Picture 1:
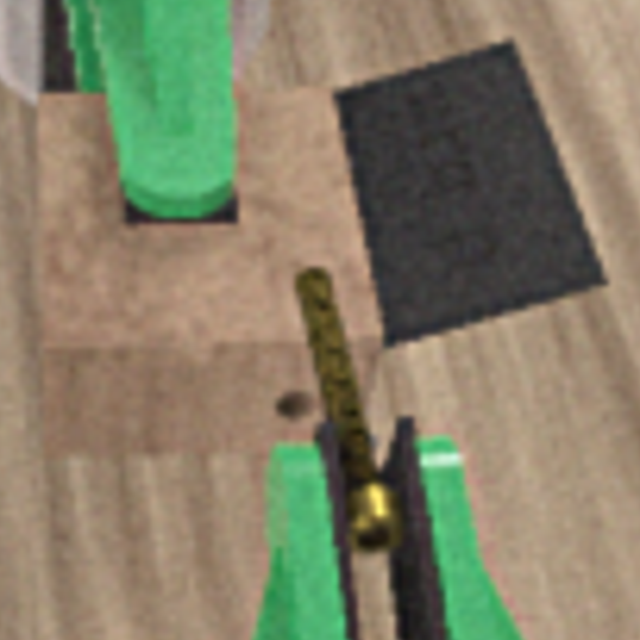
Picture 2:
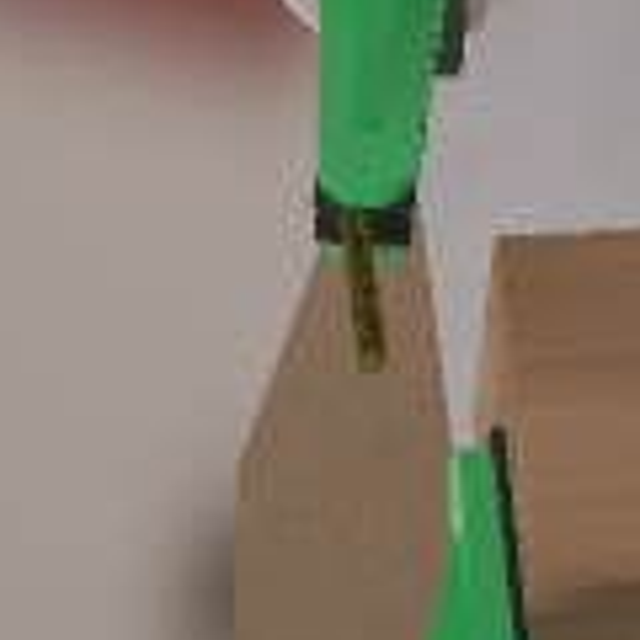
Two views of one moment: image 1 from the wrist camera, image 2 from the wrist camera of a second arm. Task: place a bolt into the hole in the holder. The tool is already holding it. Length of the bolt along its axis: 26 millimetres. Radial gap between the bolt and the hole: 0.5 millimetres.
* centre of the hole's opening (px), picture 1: (296, 405)
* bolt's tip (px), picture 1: (311, 278)
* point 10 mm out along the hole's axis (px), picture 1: (310, 499)
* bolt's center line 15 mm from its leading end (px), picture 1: (346, 419)
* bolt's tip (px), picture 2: (374, 365)
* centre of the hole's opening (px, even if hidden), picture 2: (552, 362)
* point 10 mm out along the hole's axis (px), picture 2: (539, 278)
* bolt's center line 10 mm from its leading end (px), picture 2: (362, 283)
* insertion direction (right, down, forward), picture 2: [0.02, 0.66, -0.75]
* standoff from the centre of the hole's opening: 0.2 mm
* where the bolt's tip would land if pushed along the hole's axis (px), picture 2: (374, 367)
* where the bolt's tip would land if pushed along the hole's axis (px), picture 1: (311, 275)
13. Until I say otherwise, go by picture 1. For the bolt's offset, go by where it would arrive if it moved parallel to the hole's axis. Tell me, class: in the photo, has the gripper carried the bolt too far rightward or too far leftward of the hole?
It has carried it too far rightward.
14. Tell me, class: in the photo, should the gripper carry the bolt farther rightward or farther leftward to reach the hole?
It should carry it farther leftward.
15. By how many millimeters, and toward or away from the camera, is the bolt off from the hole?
16.8 mm toward the camera.
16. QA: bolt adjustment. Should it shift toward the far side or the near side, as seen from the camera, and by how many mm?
Far side, 16.8 mm
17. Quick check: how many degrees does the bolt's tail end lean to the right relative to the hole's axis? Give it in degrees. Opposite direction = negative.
3
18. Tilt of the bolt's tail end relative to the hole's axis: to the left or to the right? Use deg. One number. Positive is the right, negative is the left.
3
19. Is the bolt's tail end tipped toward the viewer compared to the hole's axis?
yes
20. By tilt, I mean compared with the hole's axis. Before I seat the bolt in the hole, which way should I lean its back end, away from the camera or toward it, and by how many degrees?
Away from the camera, by 3 degrees.
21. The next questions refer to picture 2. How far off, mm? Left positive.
16.9 mm
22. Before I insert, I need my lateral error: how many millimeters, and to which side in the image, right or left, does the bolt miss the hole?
16.9 mm, left
